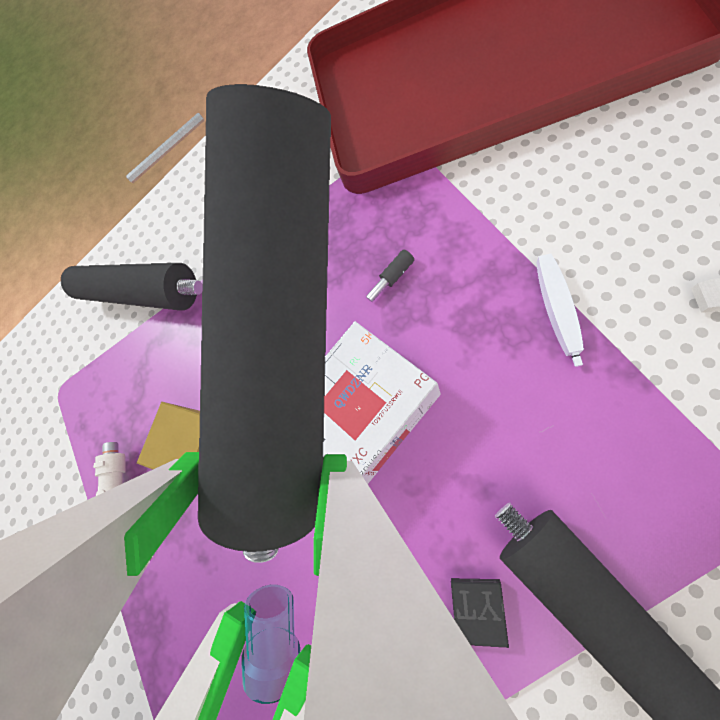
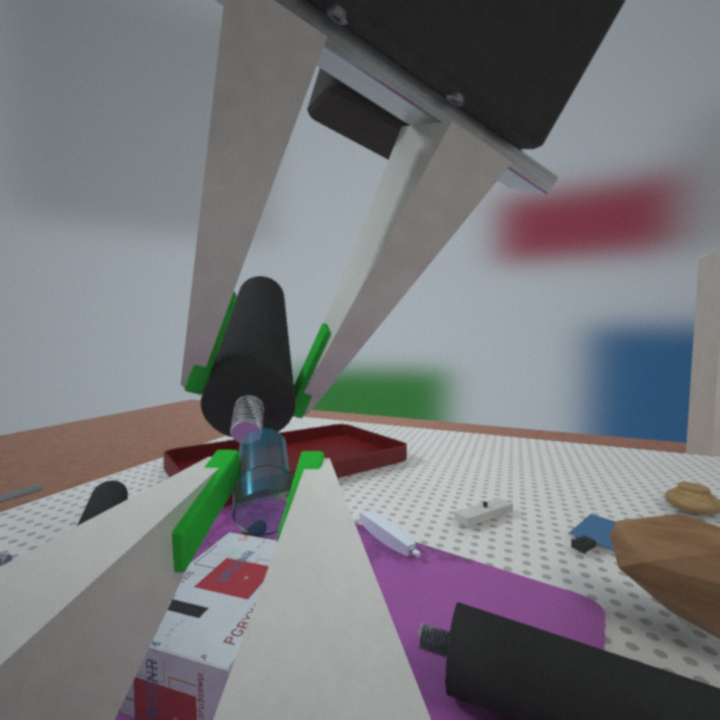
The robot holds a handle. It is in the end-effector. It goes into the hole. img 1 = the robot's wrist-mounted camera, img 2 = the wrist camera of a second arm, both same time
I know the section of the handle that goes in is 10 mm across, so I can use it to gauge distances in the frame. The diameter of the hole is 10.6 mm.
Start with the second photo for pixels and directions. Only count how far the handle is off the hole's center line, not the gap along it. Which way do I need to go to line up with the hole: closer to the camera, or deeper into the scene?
Closer to the camera.

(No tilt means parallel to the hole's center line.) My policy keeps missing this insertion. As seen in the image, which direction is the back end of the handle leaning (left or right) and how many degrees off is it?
Right, 5 degrees

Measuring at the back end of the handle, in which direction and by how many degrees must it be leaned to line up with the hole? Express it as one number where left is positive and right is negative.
+5°

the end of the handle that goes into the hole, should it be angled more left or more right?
right

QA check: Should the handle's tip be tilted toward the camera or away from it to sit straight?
The tip should be tilted 2° toward the camera.

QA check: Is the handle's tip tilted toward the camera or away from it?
The tip is tilted 2° away from the camera.

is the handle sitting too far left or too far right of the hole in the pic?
too far left
